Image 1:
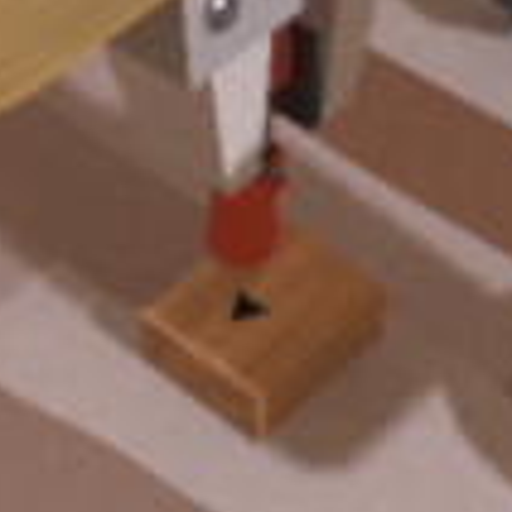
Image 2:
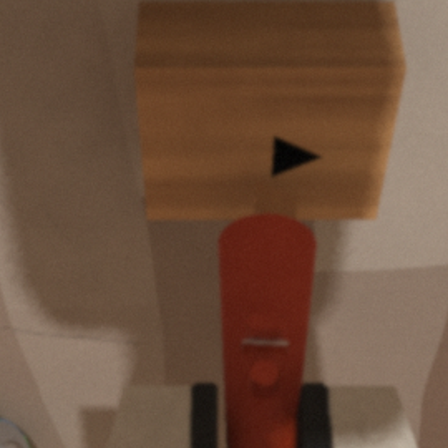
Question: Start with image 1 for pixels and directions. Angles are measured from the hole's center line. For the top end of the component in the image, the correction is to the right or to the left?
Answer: left
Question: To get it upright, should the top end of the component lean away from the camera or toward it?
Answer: toward
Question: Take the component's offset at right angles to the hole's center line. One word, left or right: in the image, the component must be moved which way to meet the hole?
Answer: right
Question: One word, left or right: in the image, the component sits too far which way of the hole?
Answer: left
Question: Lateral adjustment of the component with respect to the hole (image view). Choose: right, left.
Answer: Right
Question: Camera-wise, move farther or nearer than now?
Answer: Nearer
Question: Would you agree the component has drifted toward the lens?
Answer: No
